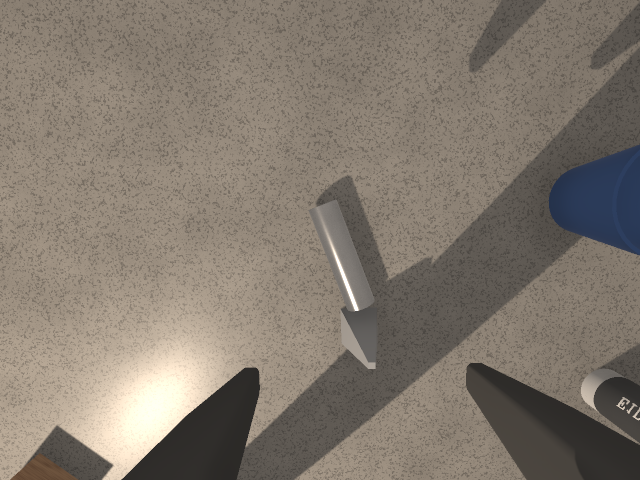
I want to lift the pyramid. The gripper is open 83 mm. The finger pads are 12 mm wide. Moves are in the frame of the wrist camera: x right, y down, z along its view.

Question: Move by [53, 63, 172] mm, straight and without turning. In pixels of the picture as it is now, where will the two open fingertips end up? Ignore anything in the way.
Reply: [349, 363] and [435, 361]

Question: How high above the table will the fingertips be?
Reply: 19 mm

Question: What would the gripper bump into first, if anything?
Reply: Nothing

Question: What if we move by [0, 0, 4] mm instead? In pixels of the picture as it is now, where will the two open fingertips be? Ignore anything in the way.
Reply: [261, 376] and [461, 372]

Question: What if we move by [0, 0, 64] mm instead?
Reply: [280, 332] and [416, 329]

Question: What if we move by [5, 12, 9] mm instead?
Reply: [275, 398] and [468, 394]

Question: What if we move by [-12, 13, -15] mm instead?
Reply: [217, 437] and [452, 432]

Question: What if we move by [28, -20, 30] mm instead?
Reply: [326, 313] and [491, 309]
